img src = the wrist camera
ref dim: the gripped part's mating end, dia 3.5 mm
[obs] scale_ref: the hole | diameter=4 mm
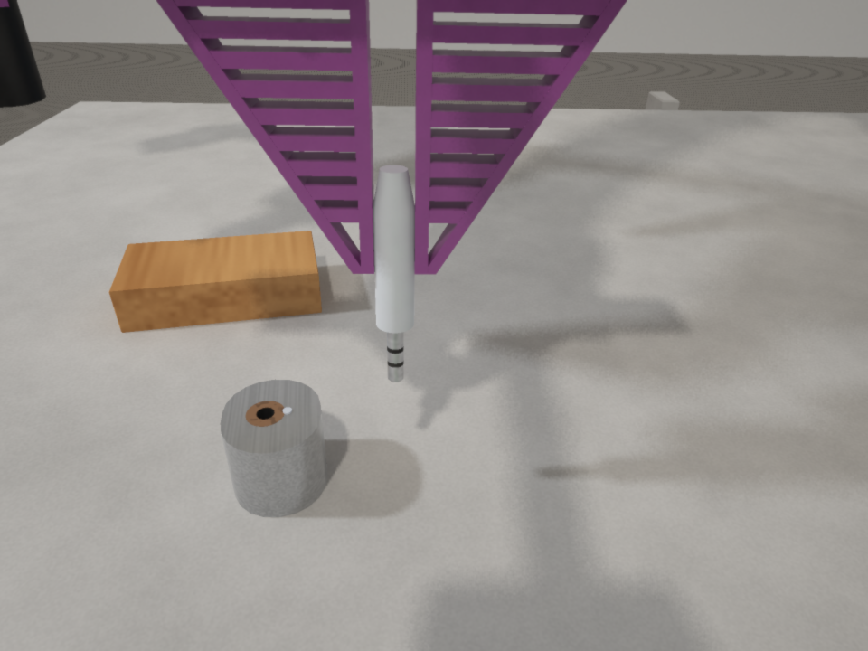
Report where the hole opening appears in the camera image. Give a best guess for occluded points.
(265, 413)
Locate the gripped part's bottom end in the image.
(395, 379)
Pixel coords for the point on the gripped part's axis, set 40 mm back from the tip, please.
(394, 200)
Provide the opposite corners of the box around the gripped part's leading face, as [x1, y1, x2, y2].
[390, 375, 401, 382]
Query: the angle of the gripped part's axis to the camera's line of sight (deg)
54.7 deg
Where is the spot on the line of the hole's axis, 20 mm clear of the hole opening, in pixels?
(252, 339)
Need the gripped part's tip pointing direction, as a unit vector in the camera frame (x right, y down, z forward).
[-0.02, 0.86, 0.51]
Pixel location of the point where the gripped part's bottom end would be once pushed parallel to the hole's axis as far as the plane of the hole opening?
(396, 412)
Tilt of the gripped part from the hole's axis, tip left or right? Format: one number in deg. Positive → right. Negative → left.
-0.5
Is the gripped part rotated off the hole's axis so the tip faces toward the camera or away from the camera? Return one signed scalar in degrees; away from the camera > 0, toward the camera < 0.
-3.0
